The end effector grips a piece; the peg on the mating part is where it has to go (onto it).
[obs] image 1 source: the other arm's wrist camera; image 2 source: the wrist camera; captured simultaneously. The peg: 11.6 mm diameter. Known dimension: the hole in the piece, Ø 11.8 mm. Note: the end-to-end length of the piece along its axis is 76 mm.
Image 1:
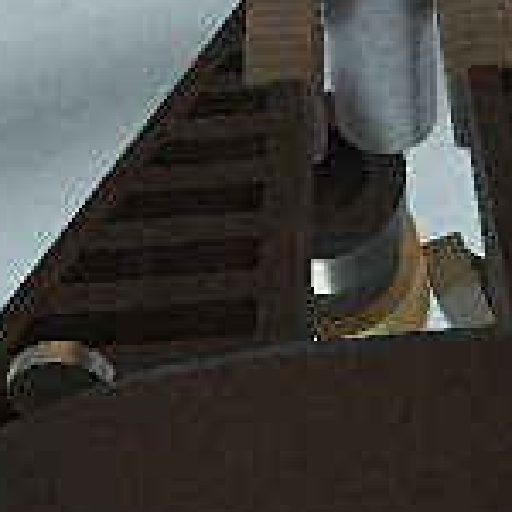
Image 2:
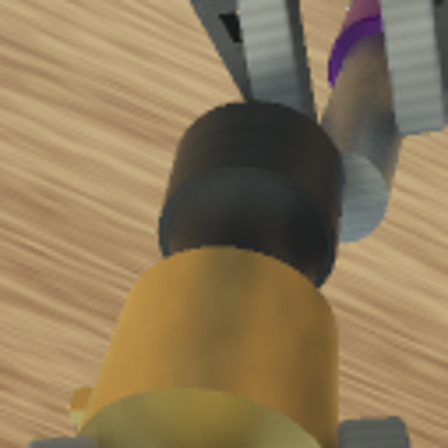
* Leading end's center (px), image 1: (313, 171)
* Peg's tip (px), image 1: (387, 113)
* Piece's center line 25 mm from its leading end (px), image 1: (329, 245)
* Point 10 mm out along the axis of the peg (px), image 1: (391, 168)
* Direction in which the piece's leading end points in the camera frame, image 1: [0.01, -0.45, -0.89]
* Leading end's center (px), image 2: (259, 175)
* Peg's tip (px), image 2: (340, 198)
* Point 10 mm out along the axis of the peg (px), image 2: (330, 231)
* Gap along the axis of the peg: 2.9 mm
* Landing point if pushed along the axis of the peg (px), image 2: (263, 166)
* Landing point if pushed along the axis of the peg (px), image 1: (311, 155)
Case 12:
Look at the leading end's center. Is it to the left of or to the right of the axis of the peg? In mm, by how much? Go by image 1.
8.9 mm left
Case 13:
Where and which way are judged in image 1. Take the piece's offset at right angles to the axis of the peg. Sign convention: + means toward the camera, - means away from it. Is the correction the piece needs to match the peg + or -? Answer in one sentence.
The correction is -.
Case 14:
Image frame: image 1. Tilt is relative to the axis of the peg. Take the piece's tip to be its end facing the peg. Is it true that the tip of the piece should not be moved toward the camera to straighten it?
Yes
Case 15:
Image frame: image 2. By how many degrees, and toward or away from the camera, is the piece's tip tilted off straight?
14 degrees, toward the camera.
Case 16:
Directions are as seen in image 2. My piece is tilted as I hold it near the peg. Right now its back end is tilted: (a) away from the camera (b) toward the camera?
a
